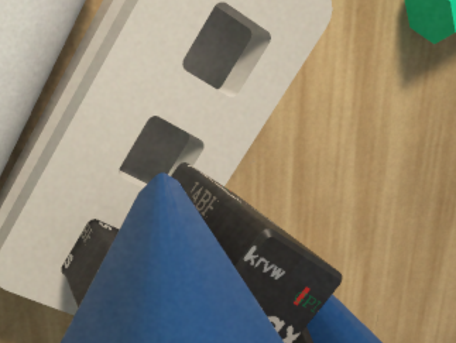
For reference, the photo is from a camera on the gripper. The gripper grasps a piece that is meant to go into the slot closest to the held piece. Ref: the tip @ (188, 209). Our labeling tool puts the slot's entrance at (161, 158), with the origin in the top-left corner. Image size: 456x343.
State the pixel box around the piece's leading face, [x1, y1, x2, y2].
[141, 163, 234, 252]

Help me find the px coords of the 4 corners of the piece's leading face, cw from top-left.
(181, 163), (234, 198), (194, 252), (141, 220)

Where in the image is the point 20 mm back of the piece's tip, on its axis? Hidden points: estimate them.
(231, 253)

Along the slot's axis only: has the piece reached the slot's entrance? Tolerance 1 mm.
No

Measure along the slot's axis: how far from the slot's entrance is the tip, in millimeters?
19.3 mm

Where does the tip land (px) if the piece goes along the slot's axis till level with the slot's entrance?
(152, 175)

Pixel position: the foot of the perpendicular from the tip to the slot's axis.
(199, 190)

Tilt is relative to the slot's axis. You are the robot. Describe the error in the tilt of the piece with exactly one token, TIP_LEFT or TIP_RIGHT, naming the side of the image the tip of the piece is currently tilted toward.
TIP_RIGHT

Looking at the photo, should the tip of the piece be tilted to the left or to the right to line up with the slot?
To the left.

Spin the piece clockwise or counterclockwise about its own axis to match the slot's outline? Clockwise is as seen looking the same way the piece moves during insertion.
Counterclockwise

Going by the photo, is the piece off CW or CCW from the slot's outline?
It's off 4° CW.

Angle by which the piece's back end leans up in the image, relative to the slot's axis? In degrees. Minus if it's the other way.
3

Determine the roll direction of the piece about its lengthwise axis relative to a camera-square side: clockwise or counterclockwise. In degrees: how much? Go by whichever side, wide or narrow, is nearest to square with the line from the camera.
12 deg counterclockwise

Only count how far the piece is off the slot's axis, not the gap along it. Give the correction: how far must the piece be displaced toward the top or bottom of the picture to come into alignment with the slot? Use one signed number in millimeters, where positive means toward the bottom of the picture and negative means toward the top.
-3.8 mm

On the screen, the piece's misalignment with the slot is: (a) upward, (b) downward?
(b) downward
